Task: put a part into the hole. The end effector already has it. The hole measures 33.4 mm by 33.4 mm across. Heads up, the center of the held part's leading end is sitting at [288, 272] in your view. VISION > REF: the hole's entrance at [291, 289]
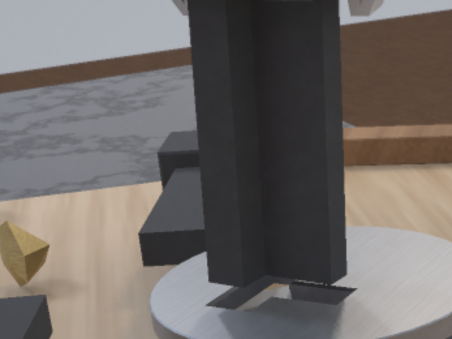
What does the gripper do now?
Tilt the part's back end 2.8° left, pivoting on its leading end. Then guide it straight in.
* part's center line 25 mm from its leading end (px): [284, 184]
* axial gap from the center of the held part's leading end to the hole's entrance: 5.0 mm
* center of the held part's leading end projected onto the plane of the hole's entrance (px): [290, 289]
